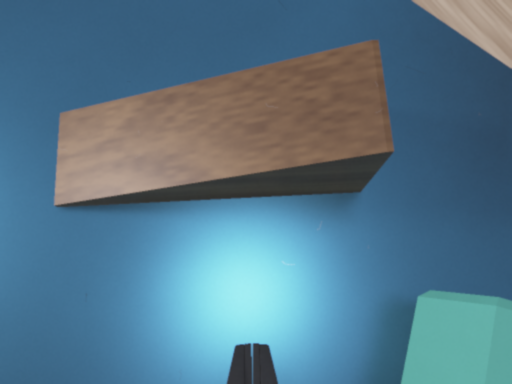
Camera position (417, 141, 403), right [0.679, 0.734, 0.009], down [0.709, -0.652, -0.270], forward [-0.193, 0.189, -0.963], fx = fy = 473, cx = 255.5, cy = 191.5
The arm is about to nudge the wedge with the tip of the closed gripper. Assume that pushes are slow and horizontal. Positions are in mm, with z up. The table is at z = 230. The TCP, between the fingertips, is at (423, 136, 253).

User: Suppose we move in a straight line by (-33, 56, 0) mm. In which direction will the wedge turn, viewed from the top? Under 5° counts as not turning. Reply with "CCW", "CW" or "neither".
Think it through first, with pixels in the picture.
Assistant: The push goes from (252, 351) to (308, 156).
In the picture, it goes mostly up.
The center of mass is at (251, 136). Projected to the push's height, it's at (251, 127).
The push's line passes right of the center of mass.
Pushing up, right of the center of mass, turns it counterclockwise.
Answer: CCW
